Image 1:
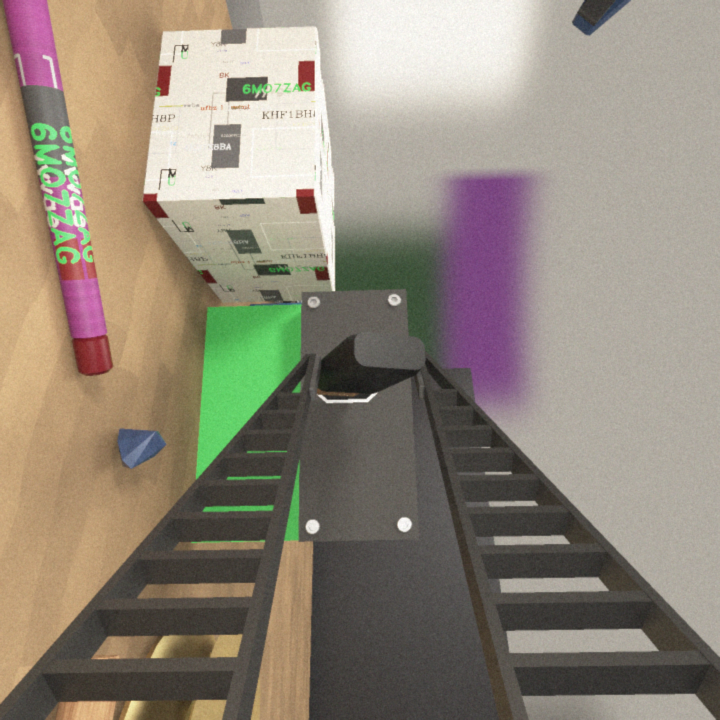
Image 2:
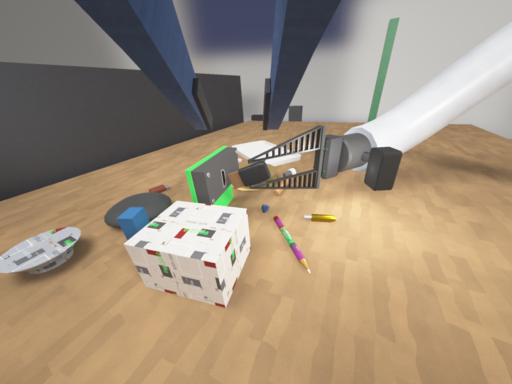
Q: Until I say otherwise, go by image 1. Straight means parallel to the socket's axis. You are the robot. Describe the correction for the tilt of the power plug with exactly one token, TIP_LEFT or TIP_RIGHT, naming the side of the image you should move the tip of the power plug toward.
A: TIP_RIGHT
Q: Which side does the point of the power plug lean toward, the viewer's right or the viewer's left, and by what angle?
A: The viewer's left, 21.4°
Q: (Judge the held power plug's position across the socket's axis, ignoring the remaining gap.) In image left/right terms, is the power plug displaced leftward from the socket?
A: Yes
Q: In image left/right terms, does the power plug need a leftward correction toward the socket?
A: No
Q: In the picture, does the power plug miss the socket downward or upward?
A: It misses downward in the picture.
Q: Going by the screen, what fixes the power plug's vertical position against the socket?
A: Bring it higher
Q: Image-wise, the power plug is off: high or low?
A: Low
